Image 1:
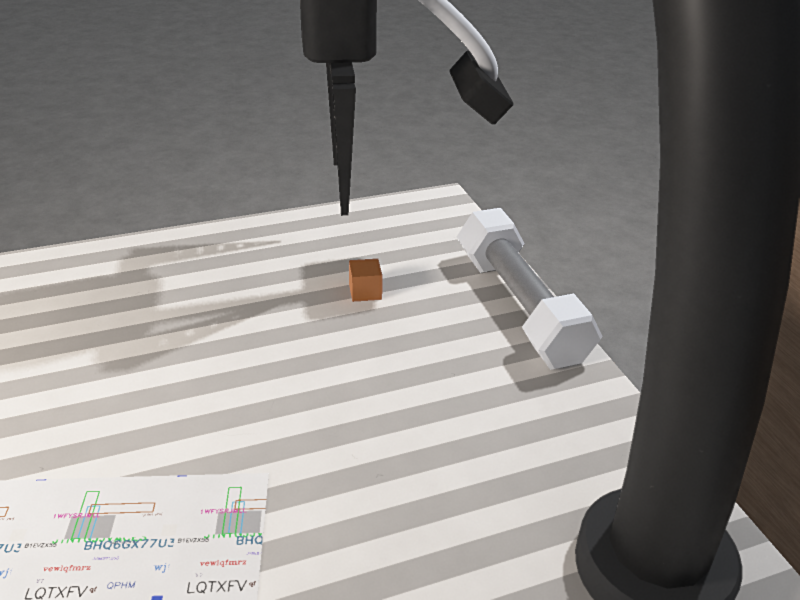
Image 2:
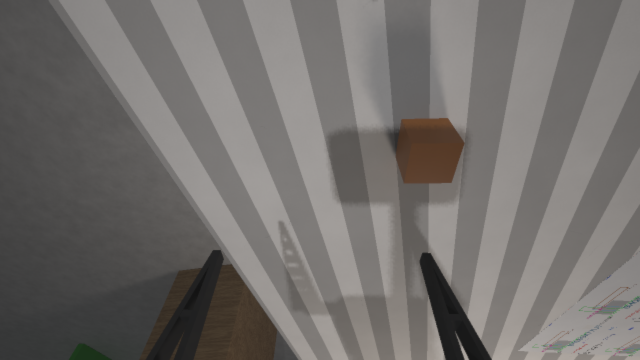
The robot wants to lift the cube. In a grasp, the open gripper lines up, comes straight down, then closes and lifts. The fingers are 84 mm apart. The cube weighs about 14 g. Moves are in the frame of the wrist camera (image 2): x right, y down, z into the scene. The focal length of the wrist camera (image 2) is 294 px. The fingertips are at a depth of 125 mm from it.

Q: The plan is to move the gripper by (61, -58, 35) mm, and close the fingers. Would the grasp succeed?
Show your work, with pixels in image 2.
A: Open fingertips: (355, 132) and (510, 133)
Their height above the table: 4 mm
Way in: clear.
The fingers overlap it by 21 mm from their tips.
Width at the pads: 24 mm
Once gripped, the pads press on it head-on.
Weight: about 14 g
Center of mass: (426, 150), 6 mm horizontally from the middle of where it's gripped
The pads can hold that.
Answer: Yes

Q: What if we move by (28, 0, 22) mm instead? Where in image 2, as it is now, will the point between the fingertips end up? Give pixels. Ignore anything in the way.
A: (377, 244)

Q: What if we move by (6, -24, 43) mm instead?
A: (330, 195)
